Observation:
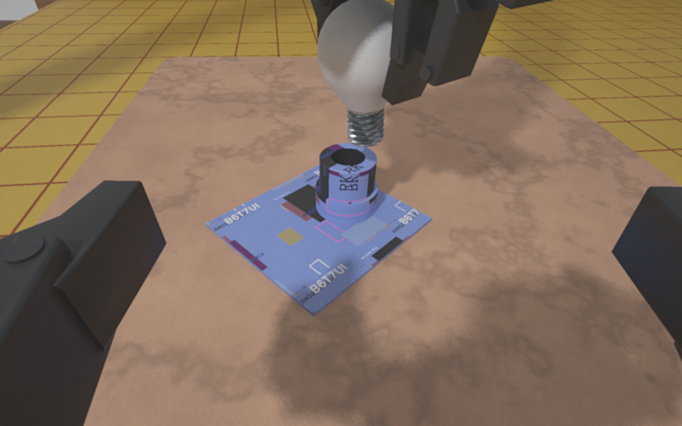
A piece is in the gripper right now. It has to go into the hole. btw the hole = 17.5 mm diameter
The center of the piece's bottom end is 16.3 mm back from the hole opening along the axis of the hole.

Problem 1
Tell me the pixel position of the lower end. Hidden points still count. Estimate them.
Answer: (365, 138)

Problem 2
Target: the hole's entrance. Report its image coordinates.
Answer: (348, 156)

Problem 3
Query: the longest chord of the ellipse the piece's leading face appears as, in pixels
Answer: 33 px

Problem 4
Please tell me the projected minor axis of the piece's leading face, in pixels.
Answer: 16 px

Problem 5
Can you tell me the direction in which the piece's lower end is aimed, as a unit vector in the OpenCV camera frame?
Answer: [0.04, 0.77, 0.64]

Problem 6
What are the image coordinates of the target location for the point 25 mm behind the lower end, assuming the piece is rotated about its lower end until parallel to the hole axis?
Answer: (369, 86)

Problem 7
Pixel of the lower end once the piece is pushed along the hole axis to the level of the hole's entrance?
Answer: (363, 168)

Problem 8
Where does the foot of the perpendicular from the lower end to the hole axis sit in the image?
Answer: (349, 127)

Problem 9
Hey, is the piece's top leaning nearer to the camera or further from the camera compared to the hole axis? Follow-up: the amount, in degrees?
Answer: nearer, 1°

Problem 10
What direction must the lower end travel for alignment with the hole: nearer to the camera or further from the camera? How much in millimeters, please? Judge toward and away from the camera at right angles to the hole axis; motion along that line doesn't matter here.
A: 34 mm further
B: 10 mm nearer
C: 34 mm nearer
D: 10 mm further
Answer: D

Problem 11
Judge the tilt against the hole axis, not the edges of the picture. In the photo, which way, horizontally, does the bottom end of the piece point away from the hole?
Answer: Right

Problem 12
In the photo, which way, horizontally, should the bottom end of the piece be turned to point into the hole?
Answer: Left

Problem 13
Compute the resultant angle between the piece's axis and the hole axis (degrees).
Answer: 4°
